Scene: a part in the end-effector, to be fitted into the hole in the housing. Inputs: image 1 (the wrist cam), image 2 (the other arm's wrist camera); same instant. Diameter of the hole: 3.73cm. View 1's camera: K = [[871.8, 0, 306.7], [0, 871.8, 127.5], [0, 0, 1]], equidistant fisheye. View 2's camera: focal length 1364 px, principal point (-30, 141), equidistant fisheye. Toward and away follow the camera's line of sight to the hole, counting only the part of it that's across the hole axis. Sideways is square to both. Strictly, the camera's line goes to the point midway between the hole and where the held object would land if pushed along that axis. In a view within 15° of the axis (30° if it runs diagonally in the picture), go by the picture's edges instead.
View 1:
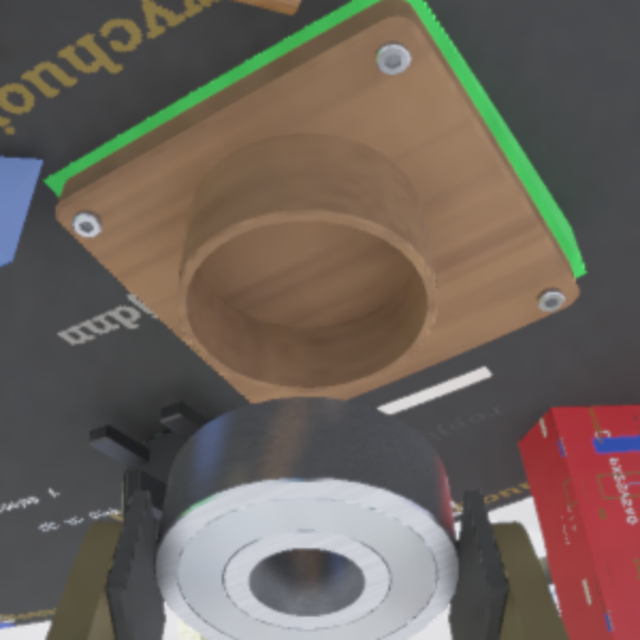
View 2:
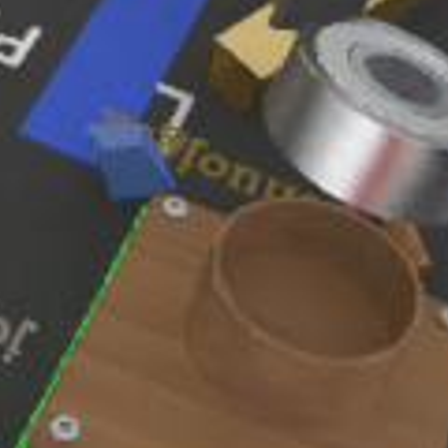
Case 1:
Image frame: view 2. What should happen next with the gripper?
Swing the part's tail end 5° left and 11° toward the camera, pivoting on its leading end. Move the part 1 mm right and 2 mm away from the camera. Then slide it straight in.
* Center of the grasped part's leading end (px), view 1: (307, 501)
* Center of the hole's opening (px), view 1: (306, 312)
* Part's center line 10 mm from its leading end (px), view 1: (307, 558)
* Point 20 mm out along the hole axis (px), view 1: (306, 416)
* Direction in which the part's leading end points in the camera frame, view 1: [0.01, -0.38, 0.93]
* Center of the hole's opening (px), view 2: (319, 276)
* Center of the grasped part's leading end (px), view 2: (366, 149)
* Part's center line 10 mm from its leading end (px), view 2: (393, 100)
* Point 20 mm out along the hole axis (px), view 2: (354, 196)
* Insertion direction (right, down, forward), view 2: [-0.12, 0.73, 0.67]
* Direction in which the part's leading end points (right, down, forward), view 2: [-0.29, 0.78, 0.56]
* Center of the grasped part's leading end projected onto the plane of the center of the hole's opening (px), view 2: (309, 282)
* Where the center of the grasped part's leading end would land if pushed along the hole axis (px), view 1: (307, 324)
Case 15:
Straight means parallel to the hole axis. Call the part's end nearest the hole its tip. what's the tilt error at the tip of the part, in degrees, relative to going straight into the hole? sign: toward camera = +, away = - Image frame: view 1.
-12°
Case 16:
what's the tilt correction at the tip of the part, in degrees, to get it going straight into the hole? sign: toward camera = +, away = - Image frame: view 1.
+12°
